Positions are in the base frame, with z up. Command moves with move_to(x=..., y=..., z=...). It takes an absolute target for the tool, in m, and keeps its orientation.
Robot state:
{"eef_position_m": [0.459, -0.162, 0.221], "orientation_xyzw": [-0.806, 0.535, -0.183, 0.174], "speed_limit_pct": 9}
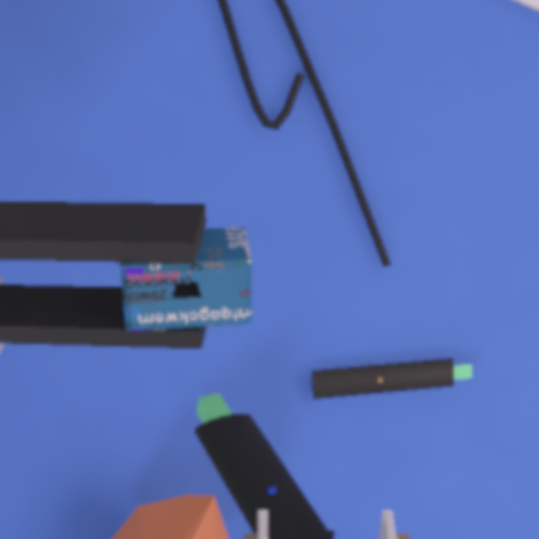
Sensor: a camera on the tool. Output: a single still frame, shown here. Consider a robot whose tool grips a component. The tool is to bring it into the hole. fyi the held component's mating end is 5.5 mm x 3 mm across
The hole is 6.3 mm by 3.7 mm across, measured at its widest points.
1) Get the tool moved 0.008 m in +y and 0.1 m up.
move_to(x=0.459, y=-0.154, z=0.321)
